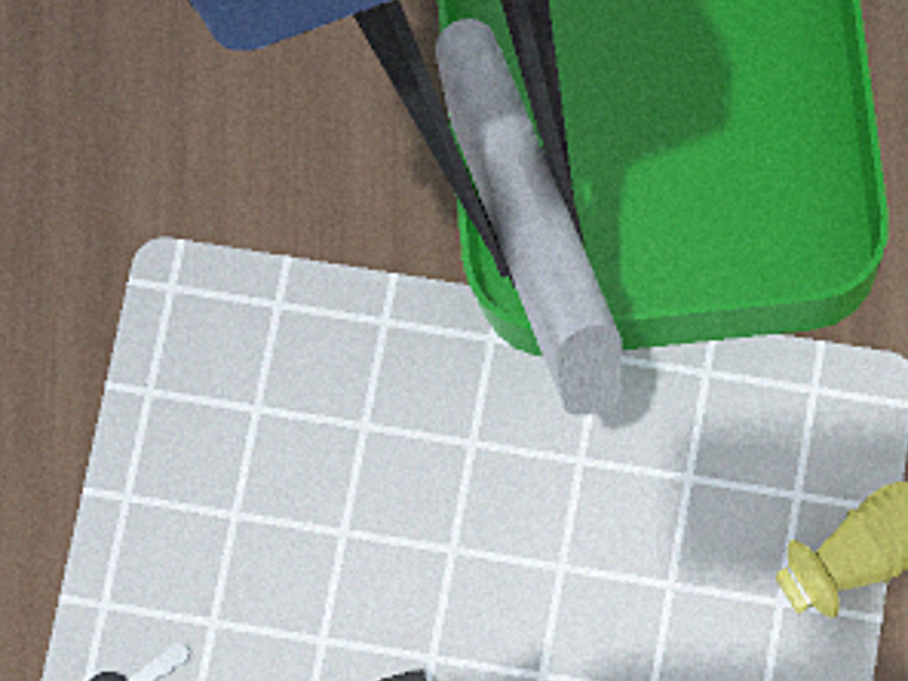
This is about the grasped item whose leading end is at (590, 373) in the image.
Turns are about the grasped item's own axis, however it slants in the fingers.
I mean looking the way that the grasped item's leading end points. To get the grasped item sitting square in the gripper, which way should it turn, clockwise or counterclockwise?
Clockwise

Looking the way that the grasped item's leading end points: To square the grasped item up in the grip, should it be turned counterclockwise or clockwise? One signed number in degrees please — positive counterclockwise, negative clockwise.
-8

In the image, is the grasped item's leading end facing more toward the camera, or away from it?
Toward

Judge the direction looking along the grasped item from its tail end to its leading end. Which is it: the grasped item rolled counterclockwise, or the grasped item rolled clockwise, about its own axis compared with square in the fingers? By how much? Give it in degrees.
8° counterclockwise
